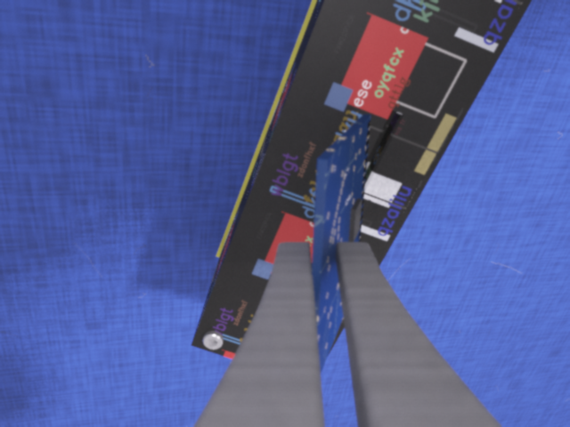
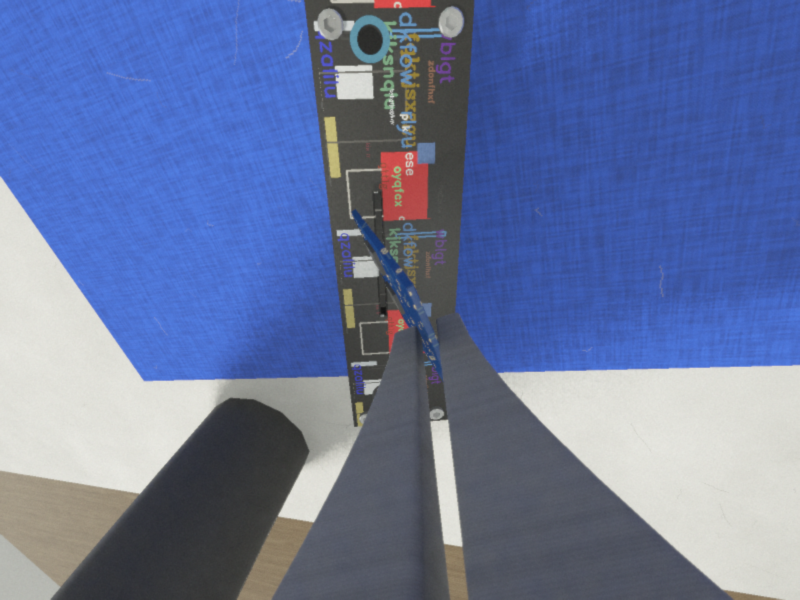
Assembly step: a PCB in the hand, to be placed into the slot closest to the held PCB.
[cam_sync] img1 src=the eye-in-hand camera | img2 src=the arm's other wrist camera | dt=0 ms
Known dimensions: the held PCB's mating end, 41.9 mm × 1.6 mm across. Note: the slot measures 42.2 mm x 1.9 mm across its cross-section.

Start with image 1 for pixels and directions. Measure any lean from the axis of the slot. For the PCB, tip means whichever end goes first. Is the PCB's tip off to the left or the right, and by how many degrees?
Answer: The right, 12°
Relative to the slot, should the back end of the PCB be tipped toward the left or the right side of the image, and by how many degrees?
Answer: Toward the right side, 12 degrees
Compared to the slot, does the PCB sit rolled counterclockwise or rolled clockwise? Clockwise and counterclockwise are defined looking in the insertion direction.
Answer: Counterclockwise
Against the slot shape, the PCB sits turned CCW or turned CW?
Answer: CCW
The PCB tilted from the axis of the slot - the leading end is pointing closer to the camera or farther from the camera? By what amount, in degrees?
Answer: Farther, 10°
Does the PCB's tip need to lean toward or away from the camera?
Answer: It needs to lean toward the camera.
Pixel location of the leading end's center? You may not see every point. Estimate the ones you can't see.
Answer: (360, 203)
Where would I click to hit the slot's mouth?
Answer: (358, 190)
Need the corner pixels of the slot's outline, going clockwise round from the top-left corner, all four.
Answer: (393, 112), (401, 115), (328, 258), (321, 255)
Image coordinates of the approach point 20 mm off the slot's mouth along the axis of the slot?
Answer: (364, 231)
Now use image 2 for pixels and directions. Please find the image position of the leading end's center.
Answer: (381, 269)
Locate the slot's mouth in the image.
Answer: (381, 259)
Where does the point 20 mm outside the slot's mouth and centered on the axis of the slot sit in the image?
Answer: (383, 291)
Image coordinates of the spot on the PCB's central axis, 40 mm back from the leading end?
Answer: (438, 352)
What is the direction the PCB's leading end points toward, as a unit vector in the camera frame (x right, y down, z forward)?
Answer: [-0.34, -0.51, 0.79]
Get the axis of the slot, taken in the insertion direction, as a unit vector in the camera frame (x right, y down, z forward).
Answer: [-0.07, -0.51, 0.85]
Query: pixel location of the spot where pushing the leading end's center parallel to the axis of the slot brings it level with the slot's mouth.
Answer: (381, 259)
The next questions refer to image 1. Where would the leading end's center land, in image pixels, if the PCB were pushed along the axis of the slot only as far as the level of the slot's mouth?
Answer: (358, 190)
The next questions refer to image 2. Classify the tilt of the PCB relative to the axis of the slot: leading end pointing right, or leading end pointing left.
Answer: Left
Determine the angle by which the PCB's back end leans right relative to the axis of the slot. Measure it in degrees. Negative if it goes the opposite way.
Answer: 16
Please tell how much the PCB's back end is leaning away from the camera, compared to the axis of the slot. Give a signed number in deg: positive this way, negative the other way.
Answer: 3
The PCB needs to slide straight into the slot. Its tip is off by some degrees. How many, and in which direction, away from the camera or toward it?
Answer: 3 degrees, toward the camera.
